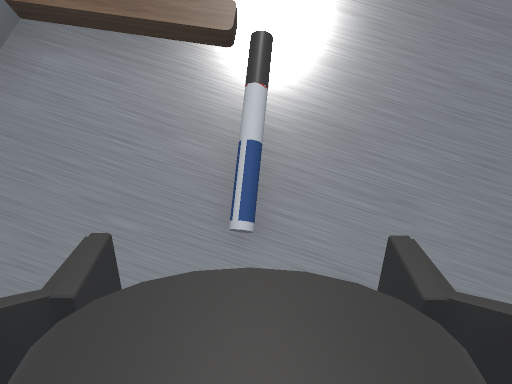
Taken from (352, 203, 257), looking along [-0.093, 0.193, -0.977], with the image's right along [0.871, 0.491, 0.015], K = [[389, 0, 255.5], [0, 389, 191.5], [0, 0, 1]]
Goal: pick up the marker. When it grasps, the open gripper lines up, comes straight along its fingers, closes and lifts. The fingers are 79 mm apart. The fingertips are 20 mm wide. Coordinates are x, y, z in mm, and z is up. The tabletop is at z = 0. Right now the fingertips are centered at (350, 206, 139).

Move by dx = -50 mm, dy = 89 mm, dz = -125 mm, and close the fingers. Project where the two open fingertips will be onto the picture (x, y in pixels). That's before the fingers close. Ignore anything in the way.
(192, 115) and (310, 117)

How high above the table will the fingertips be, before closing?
13 mm

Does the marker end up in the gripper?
Yes

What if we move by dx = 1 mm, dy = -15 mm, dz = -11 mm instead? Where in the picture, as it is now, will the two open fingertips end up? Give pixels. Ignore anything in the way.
(105, 308) and (353, 309)

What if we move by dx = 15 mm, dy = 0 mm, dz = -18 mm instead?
(171, 287) and (403, 289)

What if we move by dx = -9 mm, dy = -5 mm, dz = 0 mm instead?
(83, 266) and (348, 267)

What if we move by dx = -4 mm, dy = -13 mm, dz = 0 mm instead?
(82, 297) and (351, 299)

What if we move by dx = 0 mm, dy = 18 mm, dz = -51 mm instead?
(179, 232) and (360, 233)

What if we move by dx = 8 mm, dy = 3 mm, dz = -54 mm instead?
(179, 271) and (361, 272)
